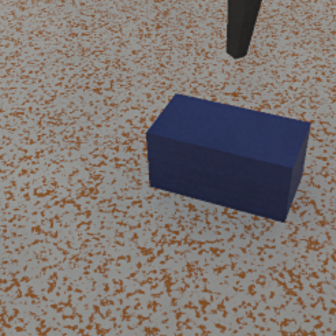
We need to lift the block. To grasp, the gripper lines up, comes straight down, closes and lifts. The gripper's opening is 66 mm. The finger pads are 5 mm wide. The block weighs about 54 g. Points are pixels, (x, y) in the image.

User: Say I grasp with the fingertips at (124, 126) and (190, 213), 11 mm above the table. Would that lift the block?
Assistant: No.
